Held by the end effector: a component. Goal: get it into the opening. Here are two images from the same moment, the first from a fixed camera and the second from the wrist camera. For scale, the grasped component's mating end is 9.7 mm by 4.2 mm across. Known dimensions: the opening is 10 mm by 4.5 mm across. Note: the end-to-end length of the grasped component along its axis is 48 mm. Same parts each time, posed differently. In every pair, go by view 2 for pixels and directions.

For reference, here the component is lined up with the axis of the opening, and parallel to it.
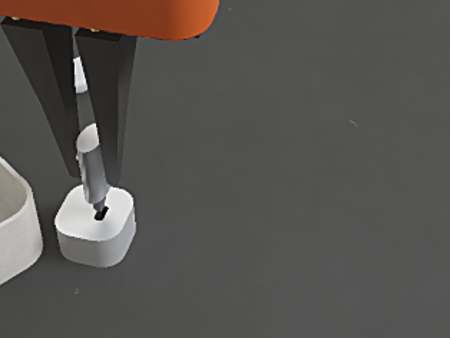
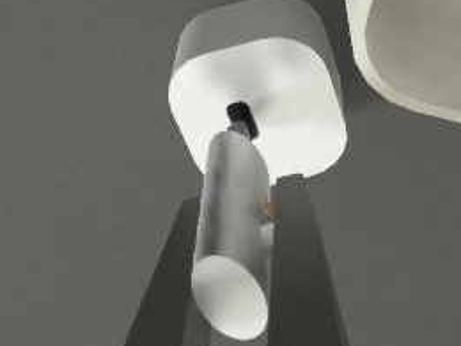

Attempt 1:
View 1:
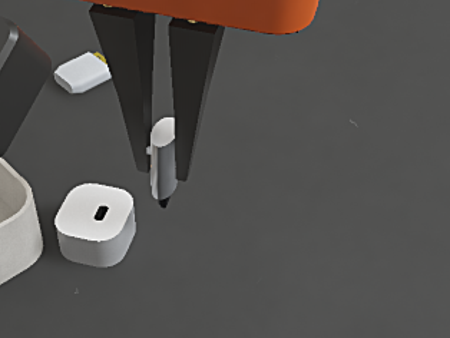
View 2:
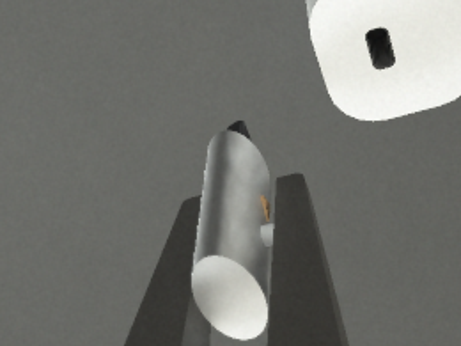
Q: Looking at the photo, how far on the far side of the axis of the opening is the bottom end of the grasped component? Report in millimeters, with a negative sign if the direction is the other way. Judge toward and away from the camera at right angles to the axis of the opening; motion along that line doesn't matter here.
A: 9.2
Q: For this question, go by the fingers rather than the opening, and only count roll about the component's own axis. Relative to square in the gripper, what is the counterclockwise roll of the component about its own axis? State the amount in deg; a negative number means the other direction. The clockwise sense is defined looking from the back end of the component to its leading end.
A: 0
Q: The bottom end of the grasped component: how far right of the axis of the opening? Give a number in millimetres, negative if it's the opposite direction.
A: -32.9
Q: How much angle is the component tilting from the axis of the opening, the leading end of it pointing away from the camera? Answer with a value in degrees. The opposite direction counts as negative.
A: 0
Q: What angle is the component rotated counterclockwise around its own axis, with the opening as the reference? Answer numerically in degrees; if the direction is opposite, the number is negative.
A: 0
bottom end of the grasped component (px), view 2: (242, 130)
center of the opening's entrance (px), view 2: (380, 48)
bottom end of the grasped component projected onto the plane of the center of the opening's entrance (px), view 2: (242, 100)
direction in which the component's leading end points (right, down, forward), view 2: [0.00, -0.55, 0.84]

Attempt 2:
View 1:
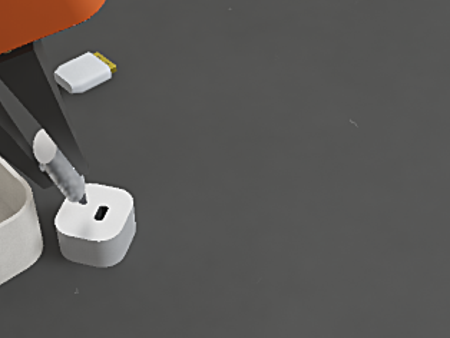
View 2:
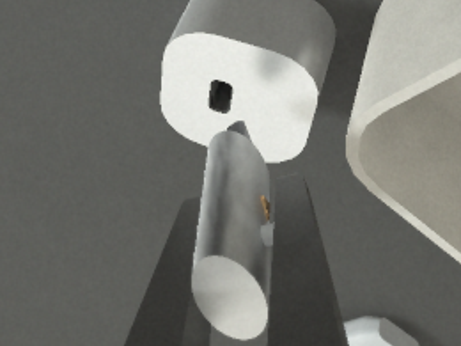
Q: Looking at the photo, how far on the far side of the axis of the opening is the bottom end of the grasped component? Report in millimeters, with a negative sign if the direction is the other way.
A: -2.4
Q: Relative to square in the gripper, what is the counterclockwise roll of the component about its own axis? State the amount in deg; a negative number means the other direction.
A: 0
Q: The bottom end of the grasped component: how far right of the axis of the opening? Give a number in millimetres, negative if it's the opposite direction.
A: 7.3
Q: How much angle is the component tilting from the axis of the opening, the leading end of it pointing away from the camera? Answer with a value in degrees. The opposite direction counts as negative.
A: 17
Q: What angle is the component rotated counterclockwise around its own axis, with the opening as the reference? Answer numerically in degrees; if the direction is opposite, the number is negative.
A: 27
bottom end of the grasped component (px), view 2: (242, 130)
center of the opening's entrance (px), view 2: (220, 97)
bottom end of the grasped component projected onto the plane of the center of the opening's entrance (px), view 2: (252, 102)
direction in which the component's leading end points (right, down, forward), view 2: [0.00, -0.55, 0.84]

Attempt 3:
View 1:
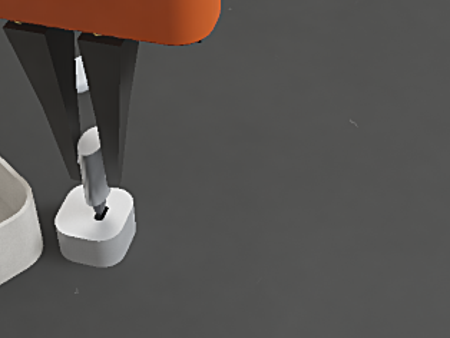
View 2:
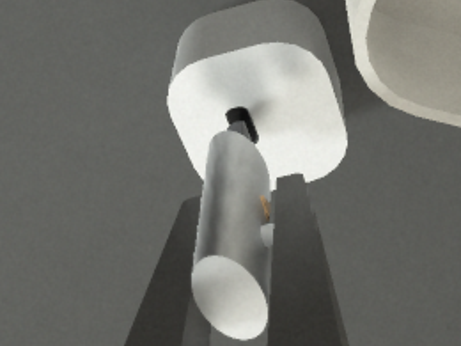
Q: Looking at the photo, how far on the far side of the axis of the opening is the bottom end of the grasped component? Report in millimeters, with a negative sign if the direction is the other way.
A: -0.1
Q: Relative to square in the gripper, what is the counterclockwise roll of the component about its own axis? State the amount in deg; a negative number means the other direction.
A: 0
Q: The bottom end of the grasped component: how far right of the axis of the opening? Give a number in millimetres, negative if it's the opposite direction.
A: 0.0
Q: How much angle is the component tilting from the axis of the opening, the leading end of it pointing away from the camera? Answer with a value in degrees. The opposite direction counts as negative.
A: 0
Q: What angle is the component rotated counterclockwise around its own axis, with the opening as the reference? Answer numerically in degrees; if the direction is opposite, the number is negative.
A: 0
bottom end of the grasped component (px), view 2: (242, 130)
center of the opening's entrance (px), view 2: (242, 126)
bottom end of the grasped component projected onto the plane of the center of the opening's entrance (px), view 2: (242, 126)
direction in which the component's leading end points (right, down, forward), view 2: [0.00, -0.55, 0.84]
